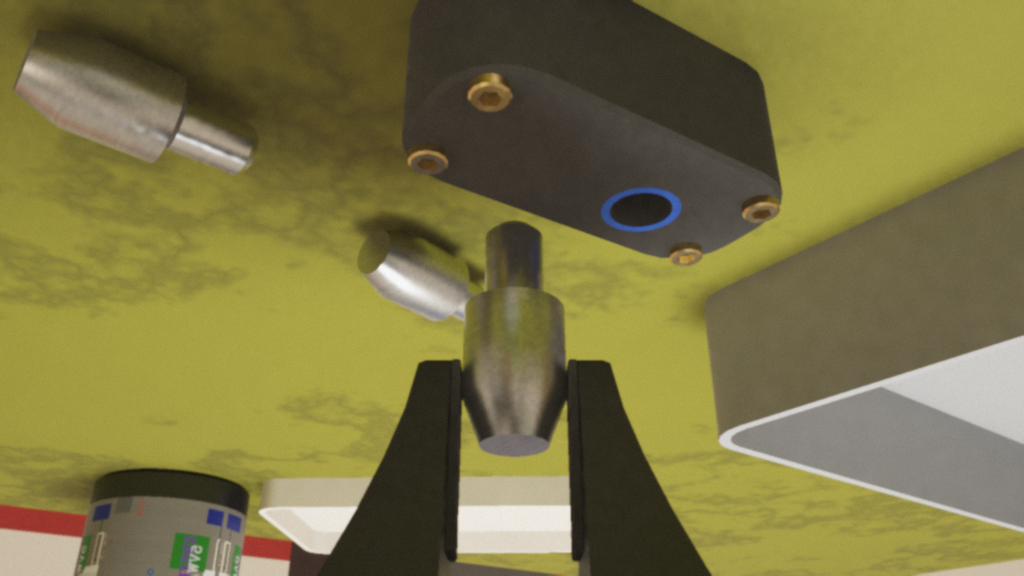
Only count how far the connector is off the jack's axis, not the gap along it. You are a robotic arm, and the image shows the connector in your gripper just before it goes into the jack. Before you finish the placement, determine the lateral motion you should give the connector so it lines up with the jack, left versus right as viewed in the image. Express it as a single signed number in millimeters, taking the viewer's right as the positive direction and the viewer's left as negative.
+20 mm
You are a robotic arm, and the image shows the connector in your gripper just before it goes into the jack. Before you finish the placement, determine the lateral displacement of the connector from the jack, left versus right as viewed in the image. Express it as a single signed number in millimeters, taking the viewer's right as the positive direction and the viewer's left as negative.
-20 mm
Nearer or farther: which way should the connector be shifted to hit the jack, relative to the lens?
Nearer
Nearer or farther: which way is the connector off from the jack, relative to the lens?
Farther
